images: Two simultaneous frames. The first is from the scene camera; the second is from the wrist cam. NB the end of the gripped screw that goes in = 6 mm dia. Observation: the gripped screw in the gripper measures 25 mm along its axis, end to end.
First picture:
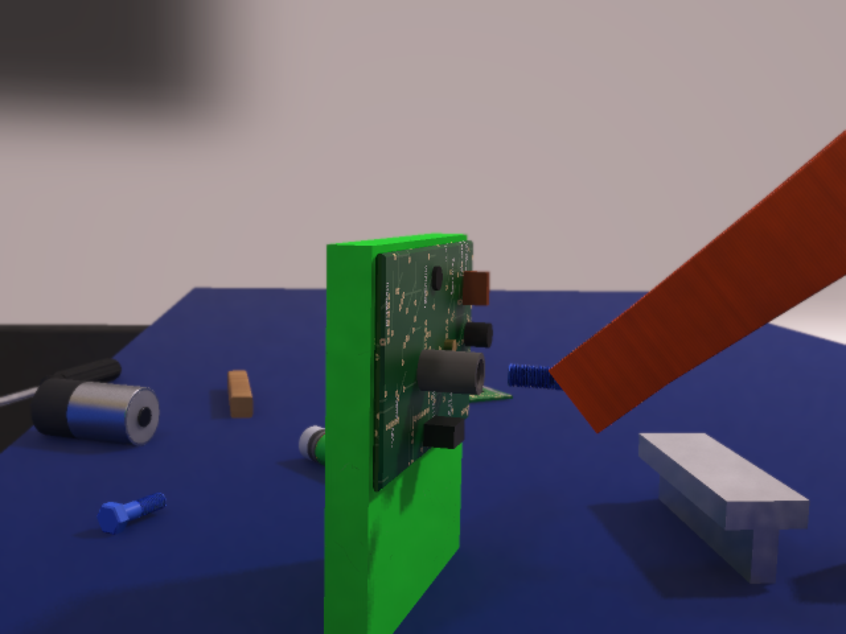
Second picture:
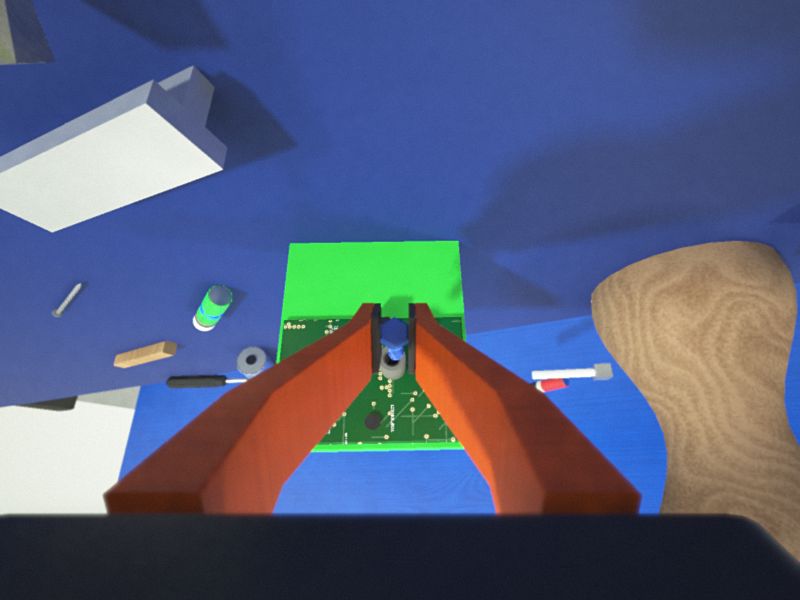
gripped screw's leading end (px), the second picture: x=396, y=353
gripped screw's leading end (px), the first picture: x=509, y=375
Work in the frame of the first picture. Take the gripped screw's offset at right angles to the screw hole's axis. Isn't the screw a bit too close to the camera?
Yes
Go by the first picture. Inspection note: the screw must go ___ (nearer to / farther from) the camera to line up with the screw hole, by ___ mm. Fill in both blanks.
Farther from, 1.9 mm
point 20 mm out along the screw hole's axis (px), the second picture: x=390, y=341
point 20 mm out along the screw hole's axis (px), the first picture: x=557, y=379
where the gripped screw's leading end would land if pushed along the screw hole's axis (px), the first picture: x=478, y=372
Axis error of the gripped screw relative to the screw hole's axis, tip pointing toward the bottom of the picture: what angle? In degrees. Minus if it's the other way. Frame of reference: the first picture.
0
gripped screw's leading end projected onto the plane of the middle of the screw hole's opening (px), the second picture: x=396, y=358
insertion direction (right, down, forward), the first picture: [-0.96, -0.06, 0.28]
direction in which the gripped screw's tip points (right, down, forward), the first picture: [-0.96, -0.06, 0.28]
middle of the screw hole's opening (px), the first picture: x=480, y=374
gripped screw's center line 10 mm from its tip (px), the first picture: x=549, y=377
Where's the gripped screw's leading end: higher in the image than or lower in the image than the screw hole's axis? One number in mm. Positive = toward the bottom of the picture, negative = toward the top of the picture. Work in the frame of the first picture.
-0.3
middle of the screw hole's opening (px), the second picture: x=392, y=357
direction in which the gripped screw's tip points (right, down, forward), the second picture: [0.00, 0.40, 0.92]
